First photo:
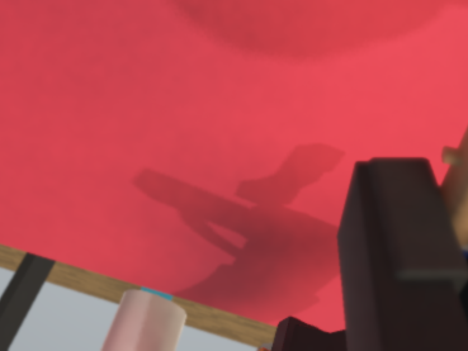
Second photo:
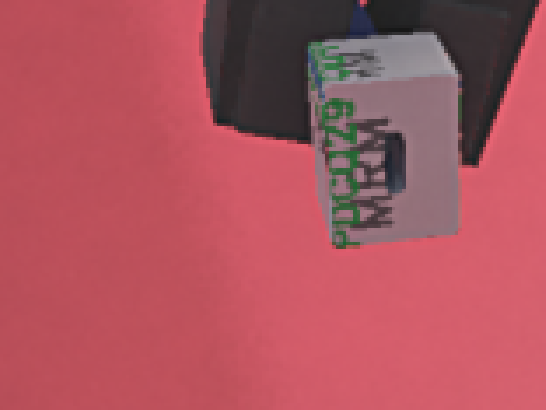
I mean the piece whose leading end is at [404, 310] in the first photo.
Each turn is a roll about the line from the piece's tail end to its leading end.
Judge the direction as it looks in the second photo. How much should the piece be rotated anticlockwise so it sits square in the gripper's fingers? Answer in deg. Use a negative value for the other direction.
-16
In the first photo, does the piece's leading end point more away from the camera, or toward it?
Away
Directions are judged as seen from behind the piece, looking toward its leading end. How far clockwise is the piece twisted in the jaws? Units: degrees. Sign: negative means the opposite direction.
16
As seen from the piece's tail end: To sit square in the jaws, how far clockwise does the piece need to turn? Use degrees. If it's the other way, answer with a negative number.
-16
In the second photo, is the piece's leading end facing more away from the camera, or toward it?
Toward
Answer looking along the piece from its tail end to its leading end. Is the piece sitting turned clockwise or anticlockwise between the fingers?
Clockwise
